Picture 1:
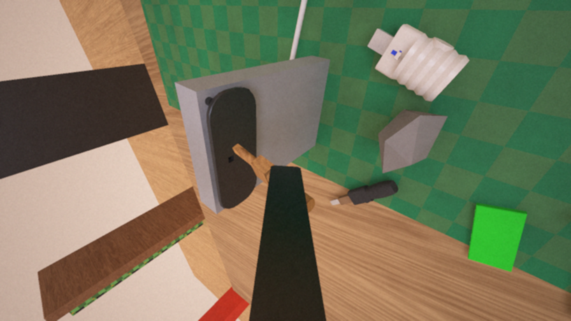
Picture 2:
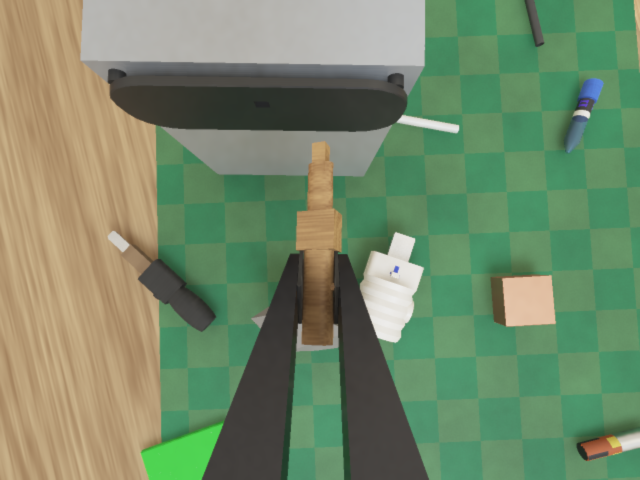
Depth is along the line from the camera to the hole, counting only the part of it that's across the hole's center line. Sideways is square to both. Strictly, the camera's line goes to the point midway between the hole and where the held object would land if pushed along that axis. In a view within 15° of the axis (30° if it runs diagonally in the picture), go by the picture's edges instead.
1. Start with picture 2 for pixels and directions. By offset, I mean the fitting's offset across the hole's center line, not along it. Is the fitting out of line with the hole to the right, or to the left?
right
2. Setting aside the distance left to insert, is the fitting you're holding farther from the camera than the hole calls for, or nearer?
Nearer
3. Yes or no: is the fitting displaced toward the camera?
Yes
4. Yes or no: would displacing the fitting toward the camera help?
No
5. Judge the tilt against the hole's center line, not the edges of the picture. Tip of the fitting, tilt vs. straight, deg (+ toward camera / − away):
-8.0°
